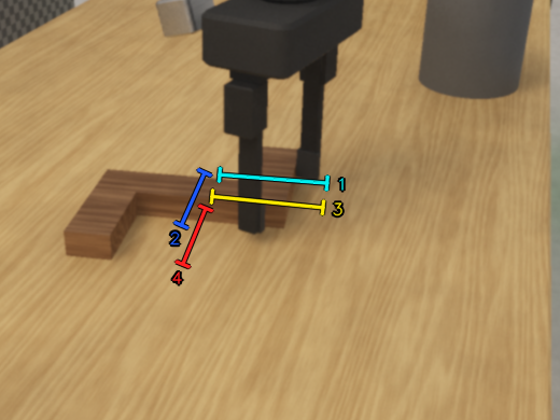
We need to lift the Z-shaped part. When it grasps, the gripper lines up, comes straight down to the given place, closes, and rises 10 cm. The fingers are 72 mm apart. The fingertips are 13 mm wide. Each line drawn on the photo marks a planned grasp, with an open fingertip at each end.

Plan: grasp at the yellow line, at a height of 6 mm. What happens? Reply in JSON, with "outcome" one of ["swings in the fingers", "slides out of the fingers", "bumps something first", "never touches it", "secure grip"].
{"outcome": "bumps something first"}
